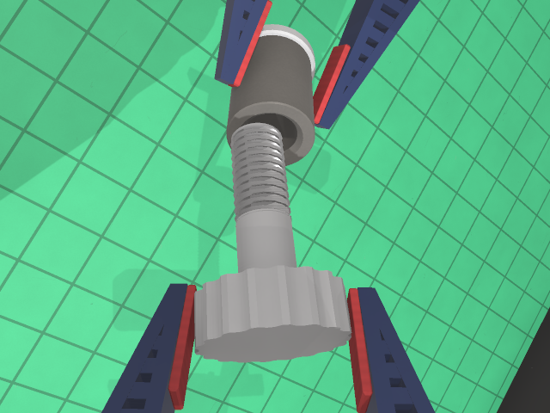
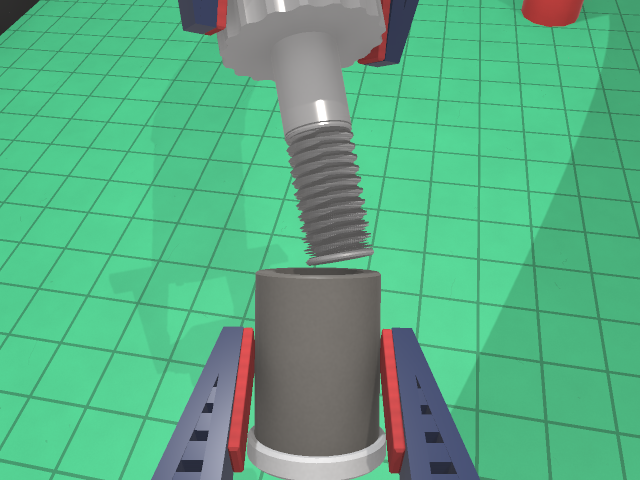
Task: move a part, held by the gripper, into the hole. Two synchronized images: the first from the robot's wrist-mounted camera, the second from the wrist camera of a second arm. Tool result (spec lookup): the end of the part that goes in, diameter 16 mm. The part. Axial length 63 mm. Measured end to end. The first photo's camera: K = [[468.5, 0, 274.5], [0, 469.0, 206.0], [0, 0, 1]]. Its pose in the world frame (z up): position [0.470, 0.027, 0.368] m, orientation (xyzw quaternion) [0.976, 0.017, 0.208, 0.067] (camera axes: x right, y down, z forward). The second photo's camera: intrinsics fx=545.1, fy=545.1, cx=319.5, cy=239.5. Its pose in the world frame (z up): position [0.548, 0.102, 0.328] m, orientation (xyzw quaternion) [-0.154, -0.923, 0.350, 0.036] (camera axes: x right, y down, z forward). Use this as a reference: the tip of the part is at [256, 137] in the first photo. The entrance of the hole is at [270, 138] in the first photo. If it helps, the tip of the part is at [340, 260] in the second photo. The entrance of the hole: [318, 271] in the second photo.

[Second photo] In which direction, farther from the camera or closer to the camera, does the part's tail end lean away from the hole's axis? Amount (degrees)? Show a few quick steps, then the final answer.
If it were straight, the part would be seen about 87° from end-on
It's seen about 92° from end-on
Its tail end leans 92 - 87 = 5° farther from the camera, so its tip points closer to the camera
Final answer: Farther, 5 degrees
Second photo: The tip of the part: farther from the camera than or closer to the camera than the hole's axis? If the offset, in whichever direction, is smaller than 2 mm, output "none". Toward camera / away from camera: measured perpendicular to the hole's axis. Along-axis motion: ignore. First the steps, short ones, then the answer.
The second photo: tip at [340, 260], hole at [318, 271]
The first photo: tip at [256, 137], hole at [270, 138]
Let g be the gap along the axis, d the offset away from the second photo's camera, and s the offset to the right in the second photo
s ≈ 5.0 mm
In the second photo it looks 2.6 mm out along the axis: 1.0 g + 0.07 d = 2.6
In the first photo it looks 0.1 mm out along the axis: 0.68 g + 0.64 d - 0.36 s = 0.1
Solving: g = 2.6 mm, d = 0.2 mm
Final answer: none
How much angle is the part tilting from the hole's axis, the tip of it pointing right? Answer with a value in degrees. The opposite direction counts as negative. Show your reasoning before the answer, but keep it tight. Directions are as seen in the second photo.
Tip at [340, 260]
50 mm back along its center line: [303, 47]
If it were straight, that would be at [342, 35]
The difference has a component of 39.7 px left
At about 4.41 px/mm, that's 39.7 / 4.41 = 9.0 mm
Its tail end leans asin(9.0 / 50) = 10° that way, so its tip points right
Final answer: +10
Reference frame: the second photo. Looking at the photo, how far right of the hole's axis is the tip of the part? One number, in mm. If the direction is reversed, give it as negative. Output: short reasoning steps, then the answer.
Tip at [340, 260], hole at [318, 271]
Gap along the axis ≈ 2.6 mm
Pushed straight in, it lands at [340, 271]
Its miss has a component of 22.3 px right
Scale that way ≈ 4.48 px/mm
Offset = 22.3 / 4.48 = 5.0 mm
Final answer: +5.0
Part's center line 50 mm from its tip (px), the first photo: [269, 294]
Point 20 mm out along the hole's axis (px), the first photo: [269, 185]
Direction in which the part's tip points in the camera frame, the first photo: [-0.09, -0.87, 0.48]
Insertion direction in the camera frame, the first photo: [0.02, -0.78, 0.63]
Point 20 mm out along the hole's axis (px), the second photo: [319, 181]
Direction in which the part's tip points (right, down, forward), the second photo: [0.17, 0.98, -0.08]
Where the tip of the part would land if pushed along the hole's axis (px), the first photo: [256, 132]
